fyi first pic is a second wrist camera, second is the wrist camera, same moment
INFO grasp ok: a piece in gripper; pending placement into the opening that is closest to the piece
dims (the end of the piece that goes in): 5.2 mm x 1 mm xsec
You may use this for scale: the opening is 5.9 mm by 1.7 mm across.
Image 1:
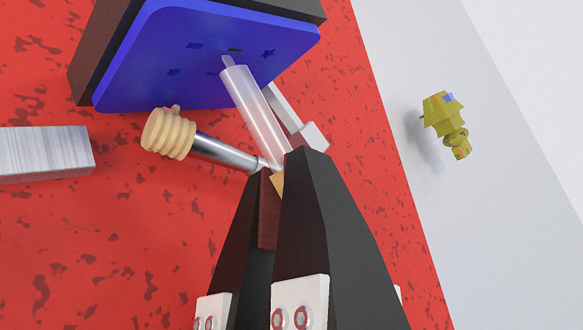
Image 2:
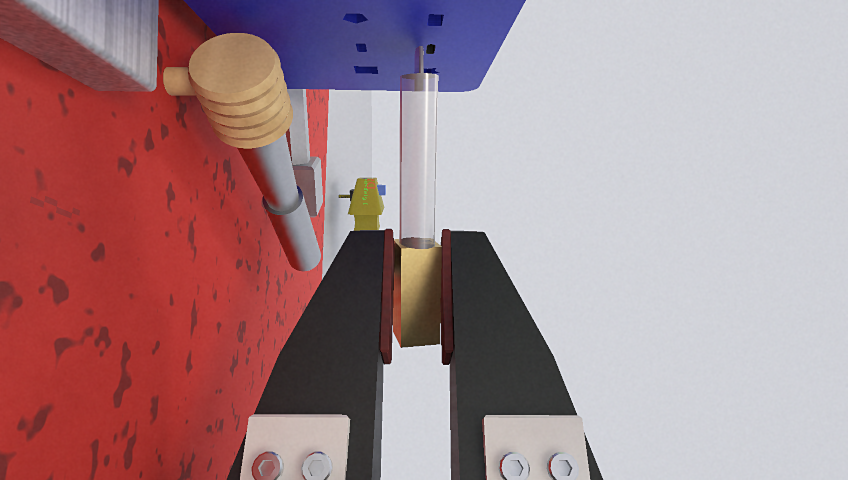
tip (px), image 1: (225, 55)
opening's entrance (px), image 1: (234, 50)
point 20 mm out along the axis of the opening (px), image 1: (255, 103)
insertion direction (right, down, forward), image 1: [-0.36, -0.92, 0.14]
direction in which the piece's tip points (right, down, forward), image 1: [-0.48, -0.88, 0.00]
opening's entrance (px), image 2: (430, 49)
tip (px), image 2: (419, 47)
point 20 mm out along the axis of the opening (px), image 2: (430, 141)
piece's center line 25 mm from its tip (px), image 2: (417, 165)
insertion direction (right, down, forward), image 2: [0.01, -1.00, -0.02]
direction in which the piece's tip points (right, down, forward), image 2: [0.01, -0.98, -0.21]
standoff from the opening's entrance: 0.5 mm
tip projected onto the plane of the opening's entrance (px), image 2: (419, 44)
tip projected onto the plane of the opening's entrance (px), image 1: (224, 54)

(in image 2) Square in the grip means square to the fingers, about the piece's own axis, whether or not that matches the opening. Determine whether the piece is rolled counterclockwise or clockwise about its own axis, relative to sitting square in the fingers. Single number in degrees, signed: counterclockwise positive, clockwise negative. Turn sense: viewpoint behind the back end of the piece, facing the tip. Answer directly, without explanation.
-13

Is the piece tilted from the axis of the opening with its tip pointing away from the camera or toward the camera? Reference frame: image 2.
toward

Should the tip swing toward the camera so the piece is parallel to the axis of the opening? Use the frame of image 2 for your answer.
no

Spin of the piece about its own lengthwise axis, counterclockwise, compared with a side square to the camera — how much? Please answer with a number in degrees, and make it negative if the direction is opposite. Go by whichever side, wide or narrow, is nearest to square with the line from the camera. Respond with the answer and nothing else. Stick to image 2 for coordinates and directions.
-13

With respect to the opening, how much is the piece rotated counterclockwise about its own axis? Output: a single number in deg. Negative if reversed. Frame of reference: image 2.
-11

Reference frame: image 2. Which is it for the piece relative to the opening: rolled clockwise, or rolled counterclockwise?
clockwise

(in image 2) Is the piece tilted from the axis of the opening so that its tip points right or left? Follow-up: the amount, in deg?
0°

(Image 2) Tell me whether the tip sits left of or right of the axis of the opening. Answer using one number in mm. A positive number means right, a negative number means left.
-2.5

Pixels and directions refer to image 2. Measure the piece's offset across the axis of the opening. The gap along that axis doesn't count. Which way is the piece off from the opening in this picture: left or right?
left

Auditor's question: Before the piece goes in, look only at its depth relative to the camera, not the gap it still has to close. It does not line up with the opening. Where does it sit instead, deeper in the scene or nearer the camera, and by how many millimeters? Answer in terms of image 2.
Nearer the camera, 2.6 mm

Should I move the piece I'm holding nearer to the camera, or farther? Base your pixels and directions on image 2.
I should move it farther.

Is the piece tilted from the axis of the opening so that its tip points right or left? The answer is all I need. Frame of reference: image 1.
left

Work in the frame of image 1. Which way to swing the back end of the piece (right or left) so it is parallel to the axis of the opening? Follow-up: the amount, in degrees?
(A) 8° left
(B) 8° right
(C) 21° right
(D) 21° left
A
